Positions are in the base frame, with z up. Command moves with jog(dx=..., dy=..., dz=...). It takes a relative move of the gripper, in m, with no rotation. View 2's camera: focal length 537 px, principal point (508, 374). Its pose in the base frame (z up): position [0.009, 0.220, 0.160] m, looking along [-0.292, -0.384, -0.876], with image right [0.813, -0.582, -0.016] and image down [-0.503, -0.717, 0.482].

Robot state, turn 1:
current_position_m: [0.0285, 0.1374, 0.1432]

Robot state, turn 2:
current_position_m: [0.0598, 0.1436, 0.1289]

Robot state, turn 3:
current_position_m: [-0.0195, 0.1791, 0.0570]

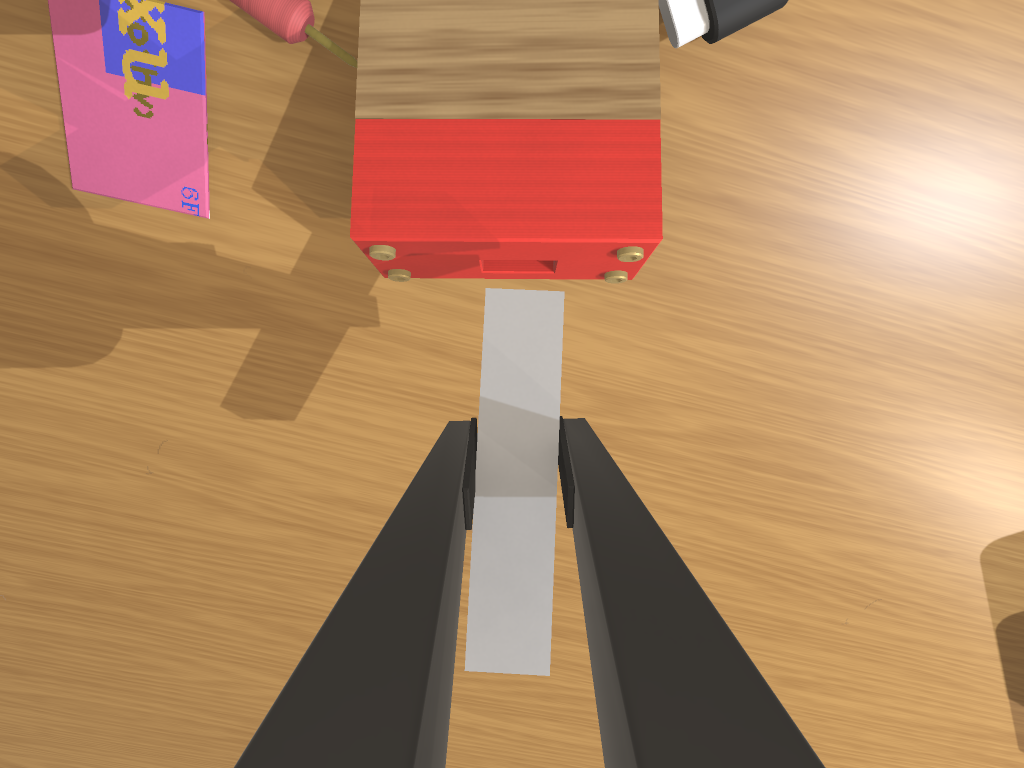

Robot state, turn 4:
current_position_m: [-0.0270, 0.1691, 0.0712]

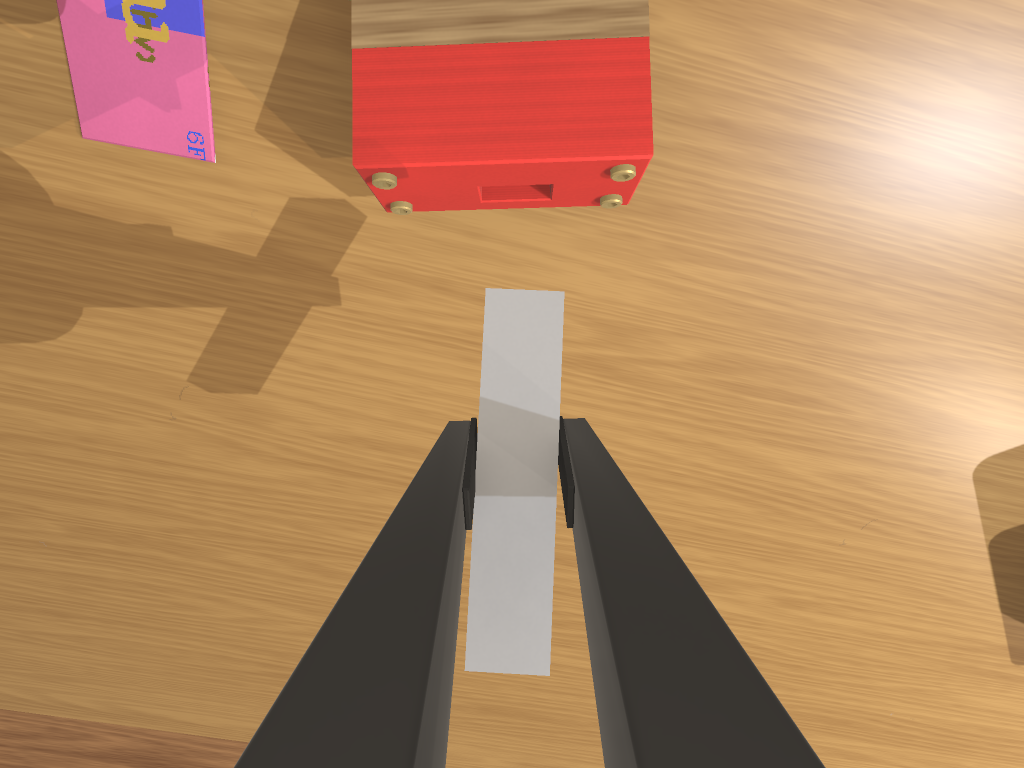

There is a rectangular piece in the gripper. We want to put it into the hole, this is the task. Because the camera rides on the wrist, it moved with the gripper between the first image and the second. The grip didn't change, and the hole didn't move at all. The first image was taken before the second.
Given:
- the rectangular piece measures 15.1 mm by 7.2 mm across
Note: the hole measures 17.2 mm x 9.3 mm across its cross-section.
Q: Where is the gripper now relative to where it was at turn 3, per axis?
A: [-0.0075, -0.0100, 0.0142]
